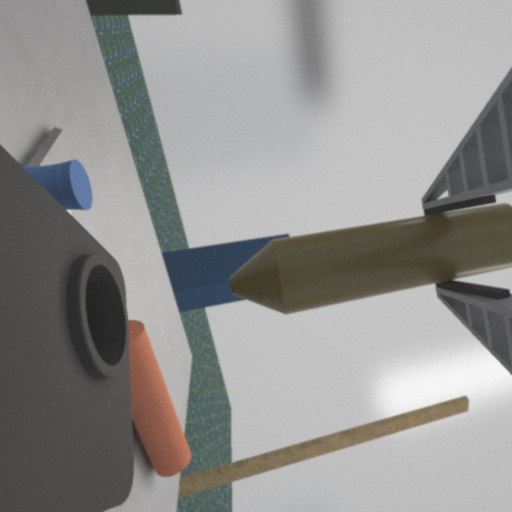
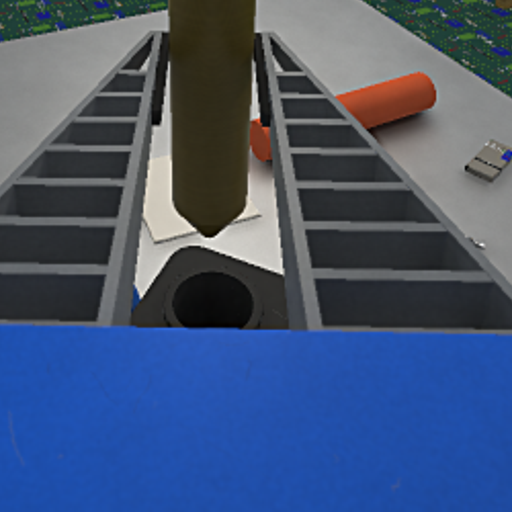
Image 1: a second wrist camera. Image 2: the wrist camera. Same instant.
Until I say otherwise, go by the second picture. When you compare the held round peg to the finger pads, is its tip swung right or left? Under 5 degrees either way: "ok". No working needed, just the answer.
ok
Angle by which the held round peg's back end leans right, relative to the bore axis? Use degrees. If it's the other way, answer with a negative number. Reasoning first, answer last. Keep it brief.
Tip at (209, 232)
50 mm back along its center line: (210, 104)
If it were straight, that would be at (211, 104)
The difference has a component of 1.2 px left
At about 3.45 px/mm, that's 1.2 / 3.45 = 0.3 mm
Its back end leans asin(0.3 / 50) = 0° that way
So: 0
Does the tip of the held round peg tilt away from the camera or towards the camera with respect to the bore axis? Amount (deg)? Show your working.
If it were straight, the held round peg would be seen about 46° from end-on
It's seen about 46° from end-on
Its back end leans 46 - 46 = 0°
So: 0 degrees
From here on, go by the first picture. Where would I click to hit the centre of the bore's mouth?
(107, 314)
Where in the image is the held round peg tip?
(231, 286)
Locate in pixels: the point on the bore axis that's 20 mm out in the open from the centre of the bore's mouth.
(185, 300)
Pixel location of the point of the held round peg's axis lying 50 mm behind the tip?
(389, 256)
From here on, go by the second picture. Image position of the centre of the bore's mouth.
(212, 302)
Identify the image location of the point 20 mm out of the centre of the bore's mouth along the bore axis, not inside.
(214, 261)
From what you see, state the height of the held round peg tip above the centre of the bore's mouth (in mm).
32.7 mm
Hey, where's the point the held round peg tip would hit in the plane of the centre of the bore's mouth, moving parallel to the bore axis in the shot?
(207, 302)
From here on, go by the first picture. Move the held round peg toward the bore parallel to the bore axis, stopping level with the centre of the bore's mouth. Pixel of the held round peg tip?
(106, 308)
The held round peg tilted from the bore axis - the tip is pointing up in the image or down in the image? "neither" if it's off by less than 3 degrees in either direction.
neither
